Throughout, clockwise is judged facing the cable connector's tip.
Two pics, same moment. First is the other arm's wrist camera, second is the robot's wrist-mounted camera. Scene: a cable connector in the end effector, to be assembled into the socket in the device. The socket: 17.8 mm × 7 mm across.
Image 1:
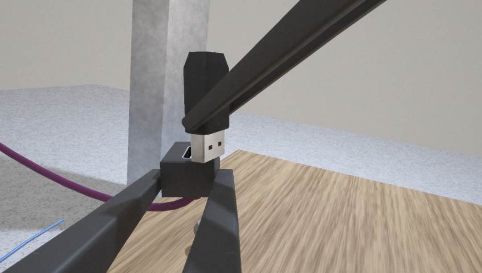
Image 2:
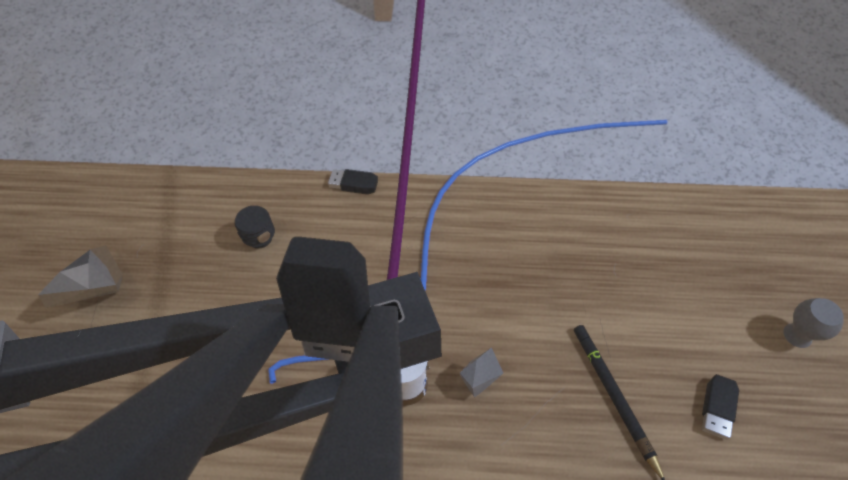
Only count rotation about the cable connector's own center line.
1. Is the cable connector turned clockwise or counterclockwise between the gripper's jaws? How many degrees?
6.5 deg counterclockwise
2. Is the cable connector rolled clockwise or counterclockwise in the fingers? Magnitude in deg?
6.5 deg counterclockwise
